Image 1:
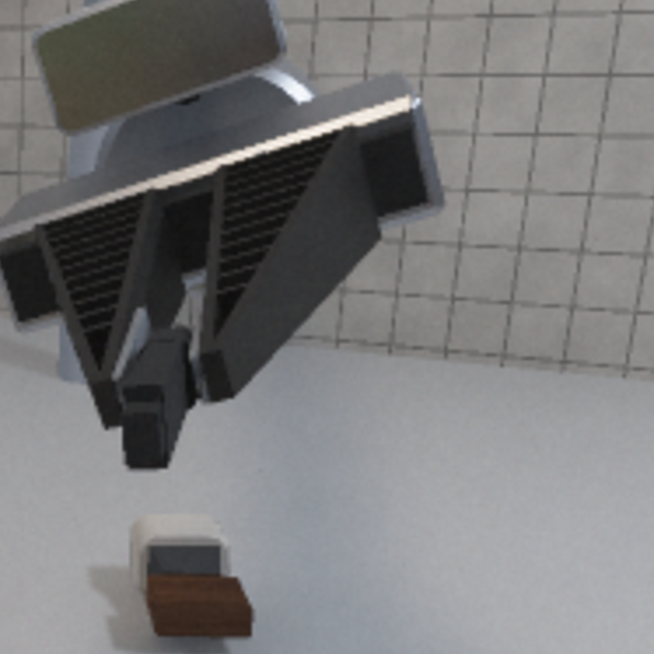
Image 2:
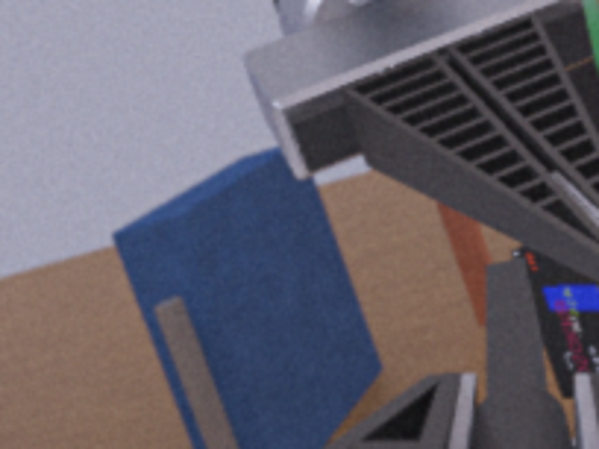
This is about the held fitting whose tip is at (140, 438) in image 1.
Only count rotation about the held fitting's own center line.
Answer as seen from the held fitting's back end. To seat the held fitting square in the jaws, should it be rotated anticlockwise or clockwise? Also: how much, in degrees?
11.7° clockwise
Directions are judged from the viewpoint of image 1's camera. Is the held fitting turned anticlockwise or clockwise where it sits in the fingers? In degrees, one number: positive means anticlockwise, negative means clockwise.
-11.7
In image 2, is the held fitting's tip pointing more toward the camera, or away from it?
Away
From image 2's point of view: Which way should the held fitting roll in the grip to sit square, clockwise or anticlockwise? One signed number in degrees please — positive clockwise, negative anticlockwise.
11.7
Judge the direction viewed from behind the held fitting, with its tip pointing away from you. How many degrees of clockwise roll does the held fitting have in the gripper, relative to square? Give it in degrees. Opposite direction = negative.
-11.7
